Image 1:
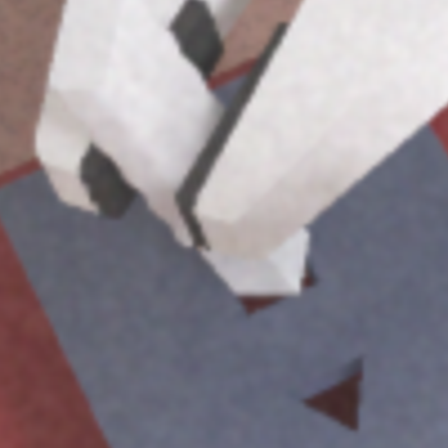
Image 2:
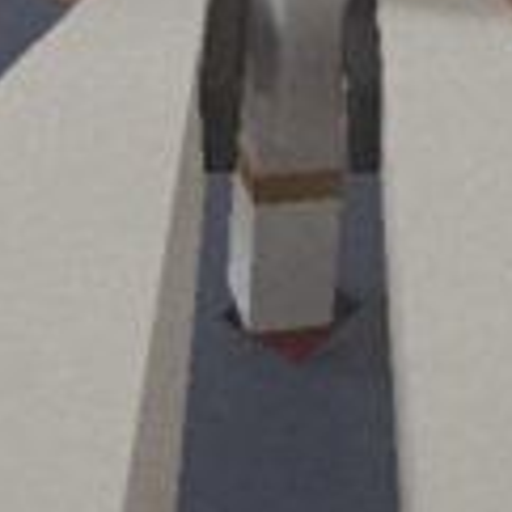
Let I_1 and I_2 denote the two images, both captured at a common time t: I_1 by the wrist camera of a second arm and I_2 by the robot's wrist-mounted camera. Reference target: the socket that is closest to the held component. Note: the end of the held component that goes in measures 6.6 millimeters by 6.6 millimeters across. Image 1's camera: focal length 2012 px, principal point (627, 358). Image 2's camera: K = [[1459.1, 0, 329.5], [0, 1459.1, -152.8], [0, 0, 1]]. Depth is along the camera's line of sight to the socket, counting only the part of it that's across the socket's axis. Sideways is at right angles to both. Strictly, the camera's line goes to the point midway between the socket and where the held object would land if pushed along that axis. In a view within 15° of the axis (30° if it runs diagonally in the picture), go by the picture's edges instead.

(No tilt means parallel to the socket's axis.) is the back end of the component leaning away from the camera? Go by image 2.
yes
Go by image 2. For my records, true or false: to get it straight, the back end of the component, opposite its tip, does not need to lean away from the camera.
True
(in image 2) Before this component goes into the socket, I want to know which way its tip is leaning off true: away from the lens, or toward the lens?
Toward the lens
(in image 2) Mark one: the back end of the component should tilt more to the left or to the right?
left
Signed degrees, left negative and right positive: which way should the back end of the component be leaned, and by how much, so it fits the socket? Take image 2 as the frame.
-5°
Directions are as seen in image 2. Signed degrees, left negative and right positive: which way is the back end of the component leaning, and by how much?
+5°
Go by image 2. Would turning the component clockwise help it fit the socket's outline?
No.
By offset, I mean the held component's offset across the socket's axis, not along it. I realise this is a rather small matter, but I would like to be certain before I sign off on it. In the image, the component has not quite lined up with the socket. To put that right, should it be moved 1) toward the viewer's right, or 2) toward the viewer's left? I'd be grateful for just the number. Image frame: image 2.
1
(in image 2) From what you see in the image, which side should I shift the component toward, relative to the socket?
The right
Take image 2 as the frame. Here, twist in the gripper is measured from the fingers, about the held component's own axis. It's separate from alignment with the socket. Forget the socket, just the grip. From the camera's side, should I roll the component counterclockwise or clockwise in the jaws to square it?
clockwise
